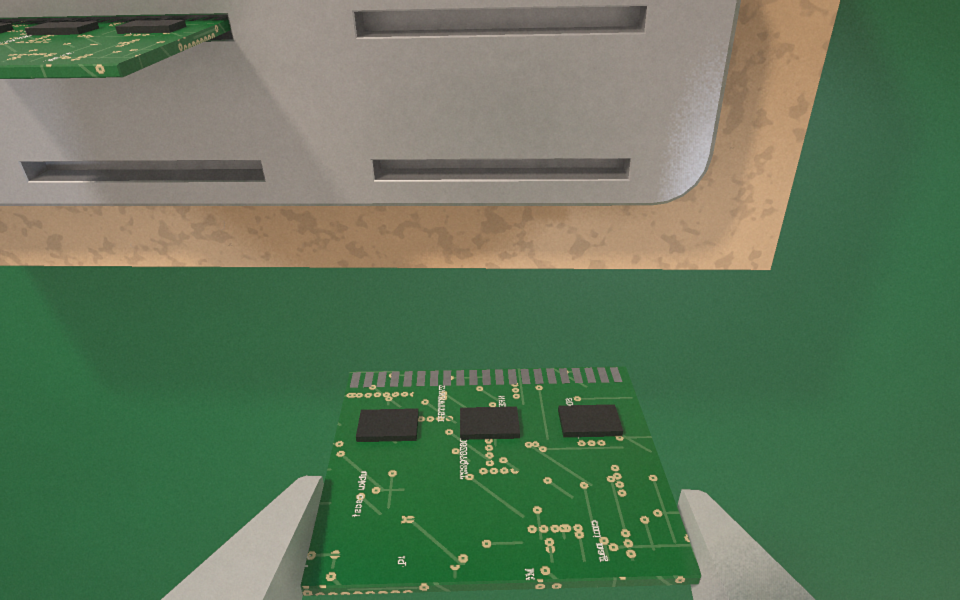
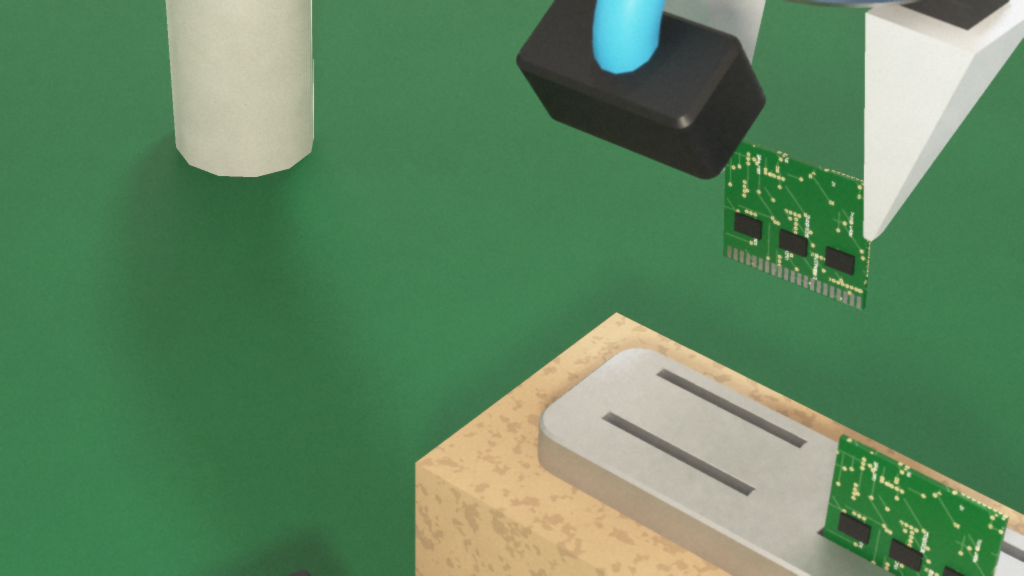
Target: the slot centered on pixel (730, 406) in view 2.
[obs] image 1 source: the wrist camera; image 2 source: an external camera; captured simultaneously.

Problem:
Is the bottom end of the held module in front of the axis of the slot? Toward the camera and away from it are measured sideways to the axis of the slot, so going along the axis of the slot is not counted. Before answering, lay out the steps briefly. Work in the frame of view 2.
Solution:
View 2: leading end at (792, 281), slot at (730, 406)
View 1: leading end at (488, 372), slot at (499, 170)
Let g be the gap along the axis, d the offset away from view 2's camera, and s the offset to the right in view 2
s ≈ 11.7 mm
In view 2 it looks 34.2 mm out along the axis: 0.78 g + 0.63 d - 0.01 s = 34.2
In view 1 it looks 0.9 mm across the axis (right is positive): 0.56 d - 0.83 s = 0.9
Solving: g = 28.7 mm, d = 18.9 mm
Final answer: no
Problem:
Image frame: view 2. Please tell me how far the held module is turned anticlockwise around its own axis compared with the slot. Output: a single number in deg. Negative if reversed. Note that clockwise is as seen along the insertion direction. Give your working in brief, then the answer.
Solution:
Across its leading end, its midline runs from (725, 255) to (863, 309)
Matched to the slot, that would run from (724, 256) to (864, 308)
So it's rolled about 1° clockwise
Final answer: -1
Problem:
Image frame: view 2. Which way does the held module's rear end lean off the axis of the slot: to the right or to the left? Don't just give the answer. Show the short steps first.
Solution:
Leading end at (792, 281)
30 mm back along its center line: (797, 181)
If it were straight, that would be at (806, 185)
The difference has a component of 9.3 px to the left
At about 4.02 px/mm, that's 9.3 / 4.02 = 2.3 mm
Its rear end leans asin(2.3 / 30) = 4° that way, so its leading end points to the right
Final answer: left
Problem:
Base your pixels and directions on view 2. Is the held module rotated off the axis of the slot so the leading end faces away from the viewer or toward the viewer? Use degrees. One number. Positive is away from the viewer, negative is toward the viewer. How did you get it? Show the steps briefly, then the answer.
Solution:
Leading end at (792, 281)
30 mm back along its center line: (797, 181)
If it were straight, that would be at (806, 185)
The difference has a component of 2.6 px away from the viewer
At about 2.13 px/mm, that's 2.6 / 2.13 = 1.2 mm
Its rear end leans asin(1.2 / 30) = 2° that way, so its leading end points toward the viewer
Final answer: -2
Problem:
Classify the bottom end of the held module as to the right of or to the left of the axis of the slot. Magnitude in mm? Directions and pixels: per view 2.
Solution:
right, 11.7 mm
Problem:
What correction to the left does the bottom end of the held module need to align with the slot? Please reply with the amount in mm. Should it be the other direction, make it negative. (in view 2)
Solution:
11.7
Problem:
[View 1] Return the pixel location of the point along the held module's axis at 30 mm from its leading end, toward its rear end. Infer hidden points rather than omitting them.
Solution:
(499, 535)
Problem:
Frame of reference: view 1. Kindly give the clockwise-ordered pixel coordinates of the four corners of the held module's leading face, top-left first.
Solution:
(351, 370), (623, 365), (622, 373), (352, 378)
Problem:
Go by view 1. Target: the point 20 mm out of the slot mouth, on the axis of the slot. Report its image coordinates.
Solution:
(495, 218)
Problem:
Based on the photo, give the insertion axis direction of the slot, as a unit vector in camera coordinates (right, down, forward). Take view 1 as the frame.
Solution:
[0.06, -0.54, 0.84]
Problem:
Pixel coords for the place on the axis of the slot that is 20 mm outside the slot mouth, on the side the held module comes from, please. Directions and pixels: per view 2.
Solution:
(737, 346)
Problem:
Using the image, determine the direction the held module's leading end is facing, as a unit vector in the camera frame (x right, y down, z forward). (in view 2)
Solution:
[0.04, 0.84, 0.54]
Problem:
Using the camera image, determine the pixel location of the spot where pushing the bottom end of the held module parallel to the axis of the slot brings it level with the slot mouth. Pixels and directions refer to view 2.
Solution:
(780, 368)
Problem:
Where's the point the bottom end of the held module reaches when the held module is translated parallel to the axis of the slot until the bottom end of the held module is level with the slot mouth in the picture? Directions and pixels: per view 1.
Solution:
(495, 278)
